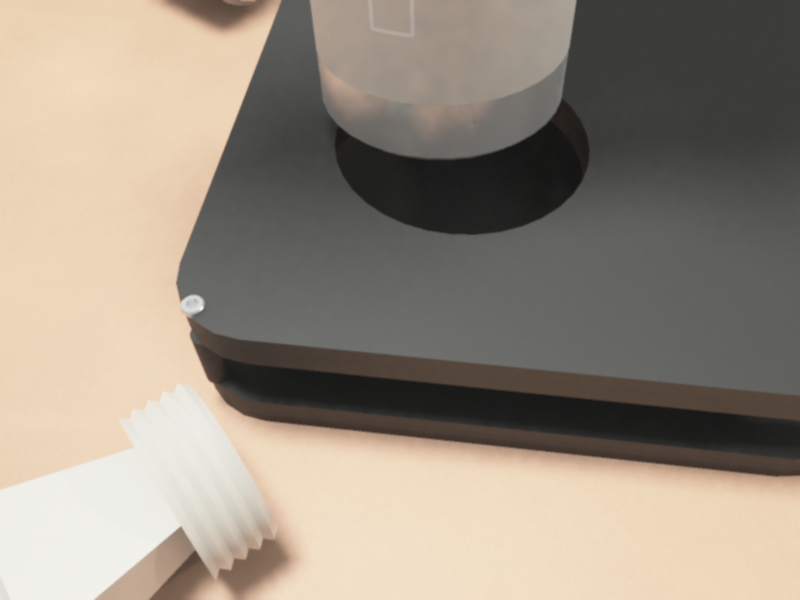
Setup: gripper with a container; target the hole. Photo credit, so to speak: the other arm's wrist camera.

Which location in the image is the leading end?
(441, 91)
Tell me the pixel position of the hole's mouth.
(461, 140)
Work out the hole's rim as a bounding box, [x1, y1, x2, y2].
[334, 62, 588, 234]
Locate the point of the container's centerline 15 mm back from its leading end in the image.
(441, 23)
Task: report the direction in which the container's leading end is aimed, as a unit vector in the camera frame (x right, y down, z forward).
[0.03, 0.66, 0.75]
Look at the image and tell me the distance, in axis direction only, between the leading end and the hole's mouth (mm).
6.8 mm
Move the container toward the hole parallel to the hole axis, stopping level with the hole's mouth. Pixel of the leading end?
(439, 117)
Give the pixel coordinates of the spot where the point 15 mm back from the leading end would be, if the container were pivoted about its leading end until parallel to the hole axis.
(444, 26)
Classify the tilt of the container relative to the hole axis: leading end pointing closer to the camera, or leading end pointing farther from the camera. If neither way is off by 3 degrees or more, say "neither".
Closer
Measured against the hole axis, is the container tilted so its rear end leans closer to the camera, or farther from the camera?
Farther
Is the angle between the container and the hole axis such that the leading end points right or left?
Right
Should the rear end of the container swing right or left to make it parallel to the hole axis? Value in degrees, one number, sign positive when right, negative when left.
2
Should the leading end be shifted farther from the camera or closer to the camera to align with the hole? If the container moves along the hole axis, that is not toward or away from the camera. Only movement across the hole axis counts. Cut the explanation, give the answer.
Closer
